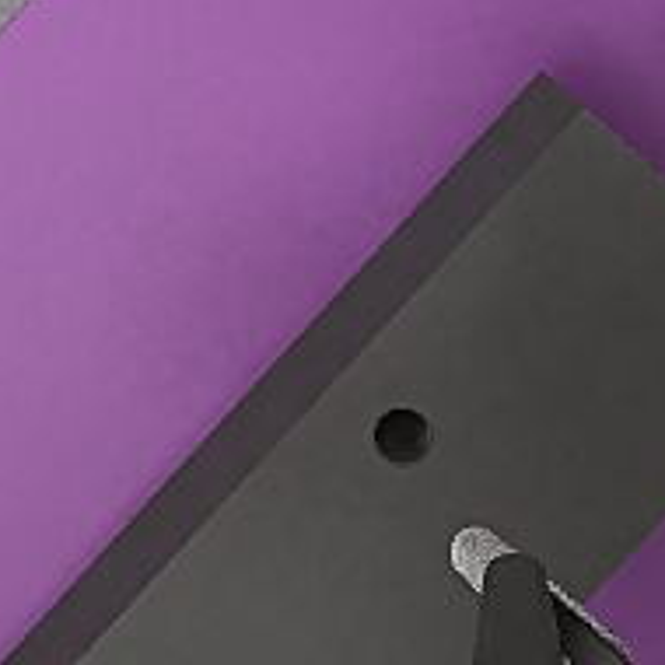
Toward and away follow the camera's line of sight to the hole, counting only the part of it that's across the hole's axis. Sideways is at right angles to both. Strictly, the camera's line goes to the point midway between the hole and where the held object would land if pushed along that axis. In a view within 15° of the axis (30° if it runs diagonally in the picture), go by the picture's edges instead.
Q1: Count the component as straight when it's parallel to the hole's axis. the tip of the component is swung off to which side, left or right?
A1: left

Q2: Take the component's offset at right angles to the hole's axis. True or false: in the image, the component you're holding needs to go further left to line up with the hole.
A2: True

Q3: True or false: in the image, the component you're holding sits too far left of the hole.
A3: False

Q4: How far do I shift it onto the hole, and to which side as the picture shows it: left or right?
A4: 2 mm to the left

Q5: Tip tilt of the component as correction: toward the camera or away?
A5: As correction, the tip should be tilted 5.5° toward the camera.

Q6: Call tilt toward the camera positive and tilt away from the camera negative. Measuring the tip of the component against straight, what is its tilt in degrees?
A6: -5.5°

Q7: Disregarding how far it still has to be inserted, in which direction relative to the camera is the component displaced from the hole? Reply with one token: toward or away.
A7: toward

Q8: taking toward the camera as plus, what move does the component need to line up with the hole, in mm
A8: -2 mm
